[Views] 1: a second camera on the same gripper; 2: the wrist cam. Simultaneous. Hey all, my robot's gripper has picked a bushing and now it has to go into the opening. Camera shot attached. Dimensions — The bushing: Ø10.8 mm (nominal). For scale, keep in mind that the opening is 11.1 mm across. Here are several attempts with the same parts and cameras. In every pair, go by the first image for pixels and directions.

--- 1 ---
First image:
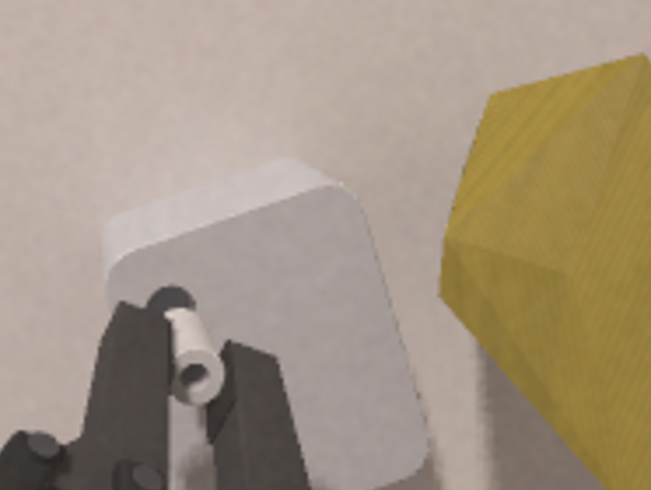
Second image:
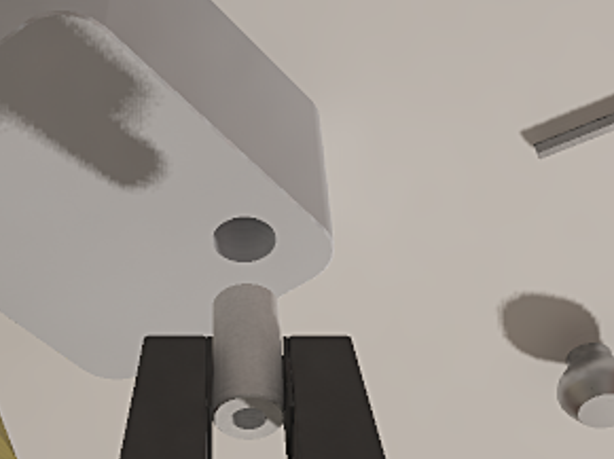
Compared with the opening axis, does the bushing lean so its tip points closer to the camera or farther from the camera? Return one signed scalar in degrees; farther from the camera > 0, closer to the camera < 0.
0

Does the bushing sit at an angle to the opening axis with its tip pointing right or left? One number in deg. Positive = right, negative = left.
0

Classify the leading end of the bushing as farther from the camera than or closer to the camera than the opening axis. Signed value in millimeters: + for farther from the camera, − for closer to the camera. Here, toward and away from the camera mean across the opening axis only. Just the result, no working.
0

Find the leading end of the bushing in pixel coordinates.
(179, 334)

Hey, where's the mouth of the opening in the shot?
(171, 310)

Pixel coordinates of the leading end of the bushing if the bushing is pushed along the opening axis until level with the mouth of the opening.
(171, 310)

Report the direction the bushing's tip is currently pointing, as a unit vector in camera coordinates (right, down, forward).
[-0.11, -0.15, 0.98]

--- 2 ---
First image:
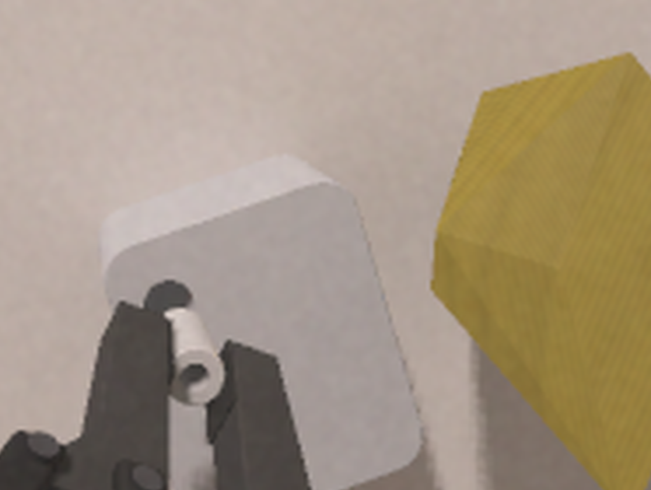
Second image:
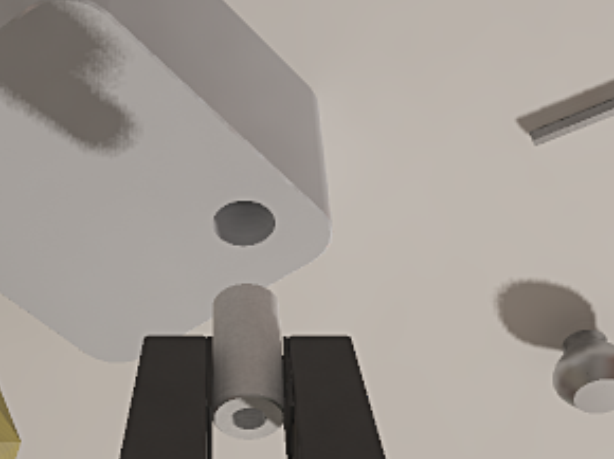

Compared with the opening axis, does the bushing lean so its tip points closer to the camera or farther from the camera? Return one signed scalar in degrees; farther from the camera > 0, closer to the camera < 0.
0

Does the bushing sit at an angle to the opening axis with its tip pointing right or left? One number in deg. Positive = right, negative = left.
0

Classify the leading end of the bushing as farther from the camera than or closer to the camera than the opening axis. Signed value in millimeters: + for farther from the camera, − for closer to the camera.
0

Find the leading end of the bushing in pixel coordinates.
(179, 334)

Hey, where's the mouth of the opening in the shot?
(168, 304)

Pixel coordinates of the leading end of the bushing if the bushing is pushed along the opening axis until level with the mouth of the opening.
(168, 304)

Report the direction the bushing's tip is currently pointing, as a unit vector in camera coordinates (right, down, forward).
[-0.11, -0.15, 0.98]

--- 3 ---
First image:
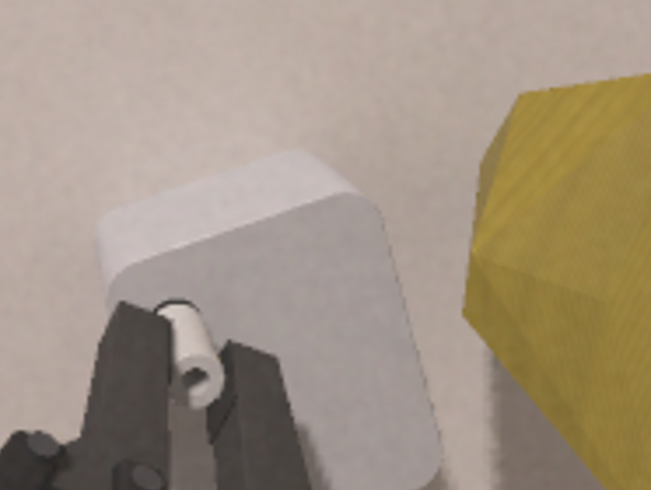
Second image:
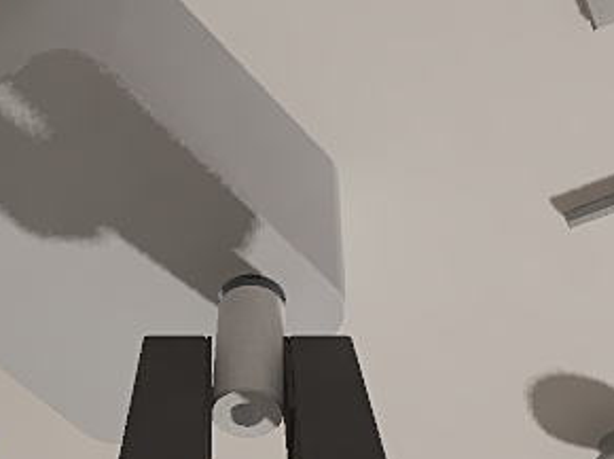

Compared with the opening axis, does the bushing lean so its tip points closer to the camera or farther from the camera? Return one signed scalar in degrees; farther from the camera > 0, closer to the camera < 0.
0

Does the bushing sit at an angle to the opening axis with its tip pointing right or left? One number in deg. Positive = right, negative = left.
0

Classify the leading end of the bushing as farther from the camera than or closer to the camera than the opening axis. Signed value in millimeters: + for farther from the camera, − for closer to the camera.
0

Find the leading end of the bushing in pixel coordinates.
(177, 329)

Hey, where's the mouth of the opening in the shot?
(175, 324)

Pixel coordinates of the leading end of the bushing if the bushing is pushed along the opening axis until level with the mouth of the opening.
(175, 324)

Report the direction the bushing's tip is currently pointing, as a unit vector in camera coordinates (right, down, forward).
[-0.13, -0.23, 0.96]

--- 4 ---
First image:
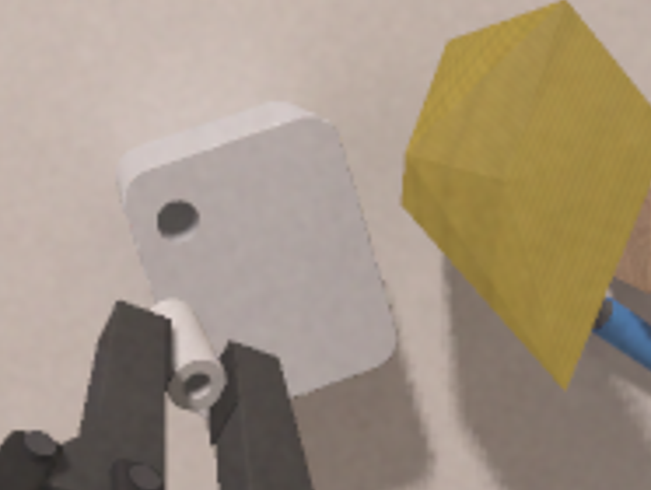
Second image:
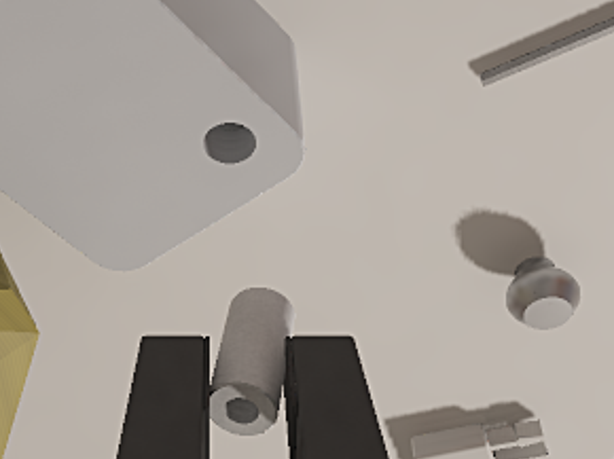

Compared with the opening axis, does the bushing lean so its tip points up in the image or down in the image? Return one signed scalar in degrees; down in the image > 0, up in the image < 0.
-10

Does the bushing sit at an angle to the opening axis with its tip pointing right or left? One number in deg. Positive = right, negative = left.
-6

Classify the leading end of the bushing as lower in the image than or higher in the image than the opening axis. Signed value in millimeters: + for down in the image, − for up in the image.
8

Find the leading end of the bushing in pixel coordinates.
(170, 324)

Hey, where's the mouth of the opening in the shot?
(178, 221)

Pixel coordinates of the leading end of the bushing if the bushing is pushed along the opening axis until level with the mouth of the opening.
(146, 251)

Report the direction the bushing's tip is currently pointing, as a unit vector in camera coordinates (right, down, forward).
[-0.21, -0.32, 0.92]
